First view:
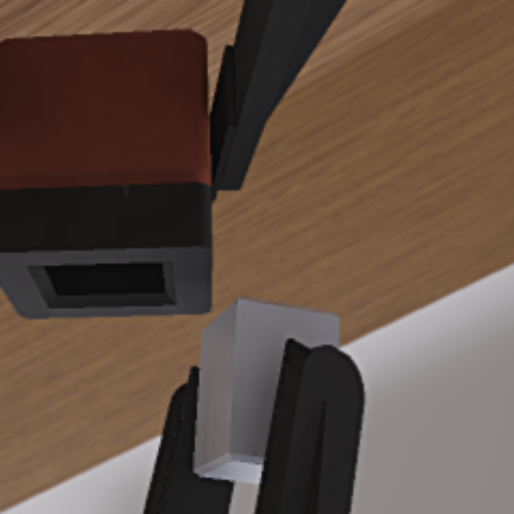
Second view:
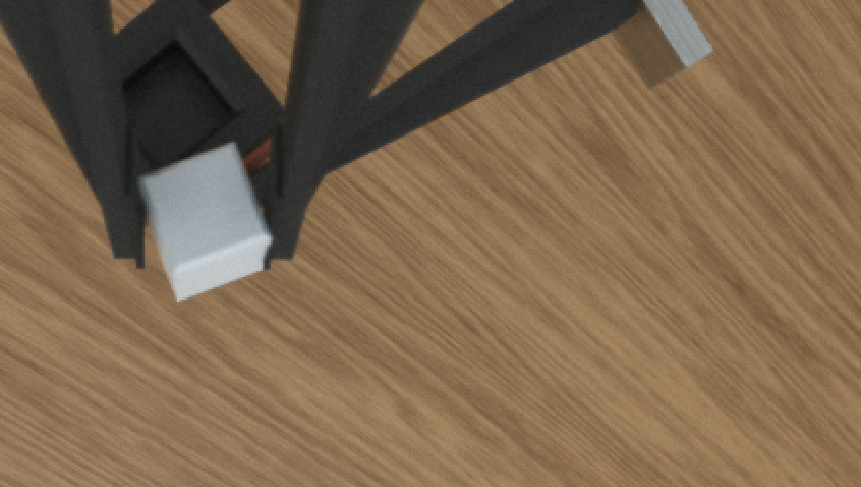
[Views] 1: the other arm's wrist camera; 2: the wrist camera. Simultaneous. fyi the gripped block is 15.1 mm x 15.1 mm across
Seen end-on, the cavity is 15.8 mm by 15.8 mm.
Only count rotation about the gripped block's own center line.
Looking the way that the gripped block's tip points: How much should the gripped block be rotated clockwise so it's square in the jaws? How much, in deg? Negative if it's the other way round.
+21

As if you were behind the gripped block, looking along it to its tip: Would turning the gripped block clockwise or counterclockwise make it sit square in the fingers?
Clockwise

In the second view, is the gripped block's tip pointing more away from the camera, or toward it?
Away
